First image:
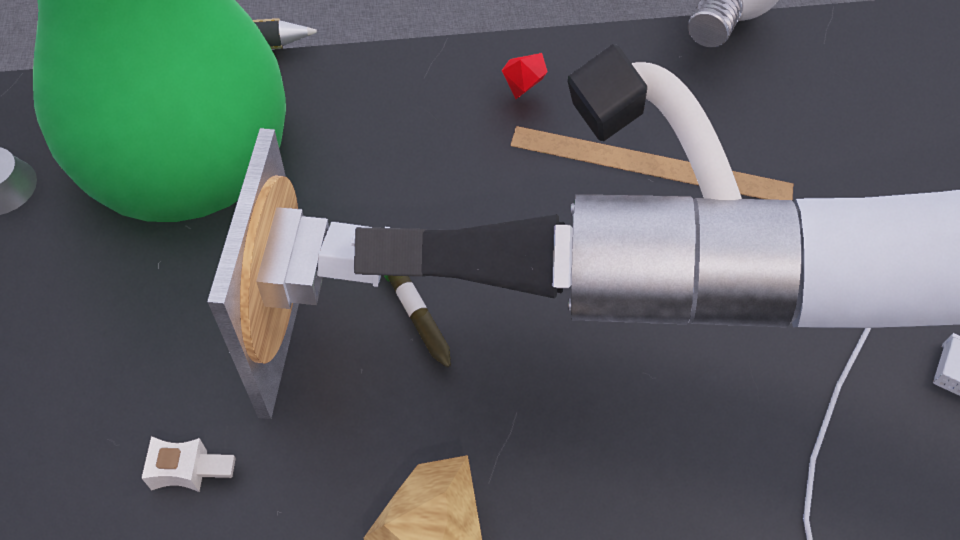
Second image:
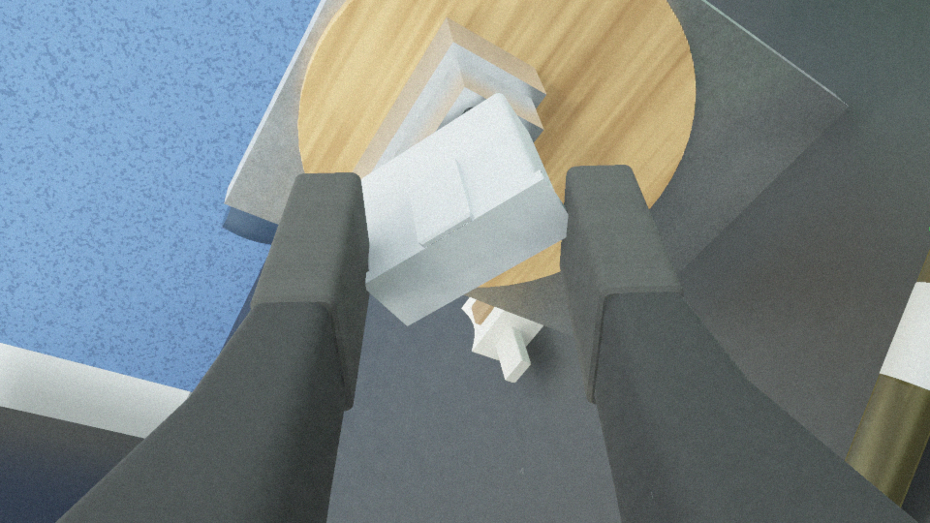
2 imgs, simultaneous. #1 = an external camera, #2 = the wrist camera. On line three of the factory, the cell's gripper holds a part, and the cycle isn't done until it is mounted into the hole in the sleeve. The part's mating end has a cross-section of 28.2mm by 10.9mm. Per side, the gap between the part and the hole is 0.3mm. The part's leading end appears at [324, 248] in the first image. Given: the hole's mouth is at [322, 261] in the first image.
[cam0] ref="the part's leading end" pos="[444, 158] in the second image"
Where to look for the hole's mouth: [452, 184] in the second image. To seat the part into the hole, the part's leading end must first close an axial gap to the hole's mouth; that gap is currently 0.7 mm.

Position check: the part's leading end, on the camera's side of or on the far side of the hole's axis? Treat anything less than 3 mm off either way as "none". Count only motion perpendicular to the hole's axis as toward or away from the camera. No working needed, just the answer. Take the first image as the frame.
none
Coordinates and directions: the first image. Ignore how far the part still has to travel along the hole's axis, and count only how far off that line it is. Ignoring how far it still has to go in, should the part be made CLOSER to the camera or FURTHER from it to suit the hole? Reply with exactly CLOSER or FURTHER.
FURTHER
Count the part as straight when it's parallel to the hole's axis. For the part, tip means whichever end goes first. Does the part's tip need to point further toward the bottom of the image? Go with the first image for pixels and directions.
Yes
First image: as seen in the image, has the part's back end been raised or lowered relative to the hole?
it's been lowered.
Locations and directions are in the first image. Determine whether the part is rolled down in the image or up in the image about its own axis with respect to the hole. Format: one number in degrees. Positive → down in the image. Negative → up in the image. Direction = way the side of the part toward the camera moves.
-26
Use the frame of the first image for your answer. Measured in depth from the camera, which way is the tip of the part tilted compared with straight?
Toward the camera
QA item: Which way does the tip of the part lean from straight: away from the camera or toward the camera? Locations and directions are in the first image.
The tip leans 3° toward the camera.
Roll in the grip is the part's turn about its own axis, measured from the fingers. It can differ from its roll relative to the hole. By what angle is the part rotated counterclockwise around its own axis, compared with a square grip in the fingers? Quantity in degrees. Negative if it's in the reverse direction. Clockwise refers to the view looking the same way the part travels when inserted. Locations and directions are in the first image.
30
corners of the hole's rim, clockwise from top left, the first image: [327, 226], [330, 241], [317, 298], [313, 283]
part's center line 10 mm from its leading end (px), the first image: [348, 251]
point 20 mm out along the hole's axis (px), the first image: [369, 266]
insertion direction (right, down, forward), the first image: [-0.99, -0.10, 0.03]
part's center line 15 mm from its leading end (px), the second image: [458, 214]
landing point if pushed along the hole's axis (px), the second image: [443, 156]
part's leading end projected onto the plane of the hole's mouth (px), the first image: [322, 248]
